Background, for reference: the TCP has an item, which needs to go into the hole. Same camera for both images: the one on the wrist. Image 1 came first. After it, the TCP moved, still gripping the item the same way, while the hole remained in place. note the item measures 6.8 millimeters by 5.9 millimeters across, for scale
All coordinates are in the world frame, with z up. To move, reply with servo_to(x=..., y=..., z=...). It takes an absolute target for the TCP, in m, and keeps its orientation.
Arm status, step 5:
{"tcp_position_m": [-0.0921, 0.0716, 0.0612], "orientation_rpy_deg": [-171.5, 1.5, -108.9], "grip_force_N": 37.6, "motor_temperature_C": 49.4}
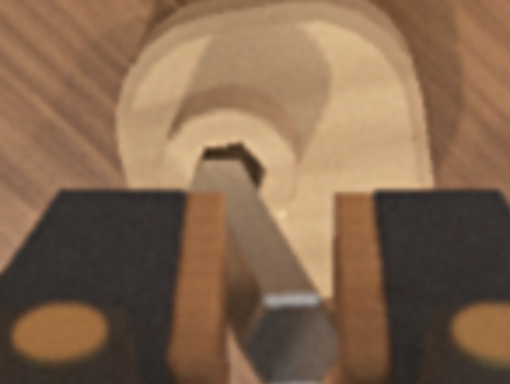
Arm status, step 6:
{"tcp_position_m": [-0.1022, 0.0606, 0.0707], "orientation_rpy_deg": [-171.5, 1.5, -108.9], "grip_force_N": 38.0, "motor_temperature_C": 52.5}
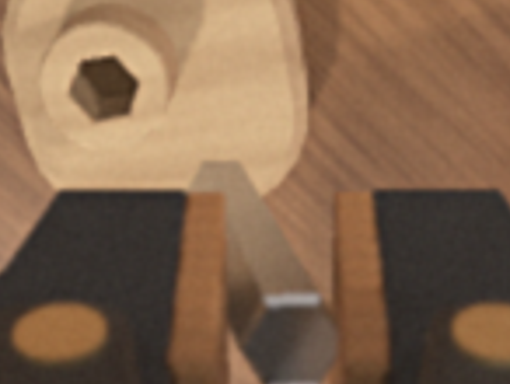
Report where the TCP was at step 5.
[-0.0921, 0.0716, 0.0612]
